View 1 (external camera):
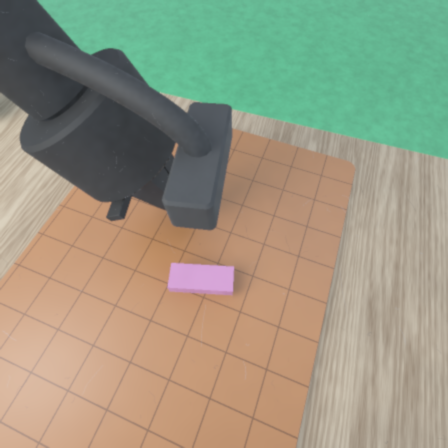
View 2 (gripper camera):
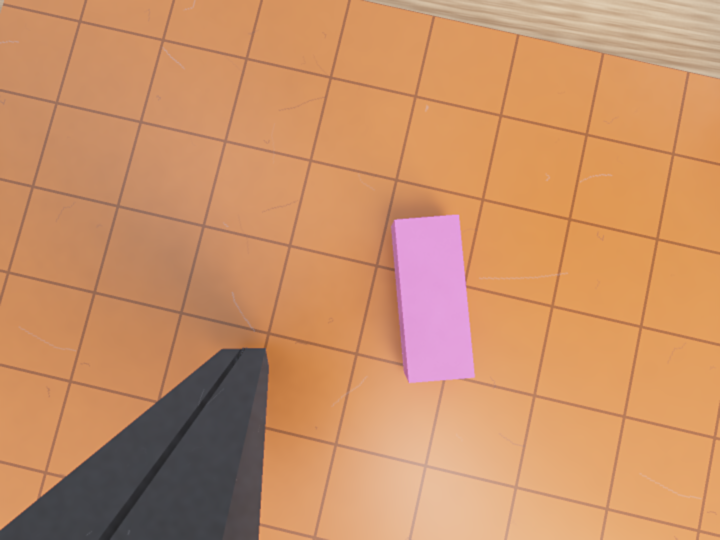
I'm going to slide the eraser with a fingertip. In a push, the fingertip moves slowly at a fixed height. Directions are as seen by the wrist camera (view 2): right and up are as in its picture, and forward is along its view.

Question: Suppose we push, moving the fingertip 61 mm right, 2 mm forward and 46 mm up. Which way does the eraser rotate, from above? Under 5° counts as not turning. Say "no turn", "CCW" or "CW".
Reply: CW

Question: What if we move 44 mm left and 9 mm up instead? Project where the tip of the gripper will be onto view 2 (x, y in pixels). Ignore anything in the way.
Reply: [122, 330]
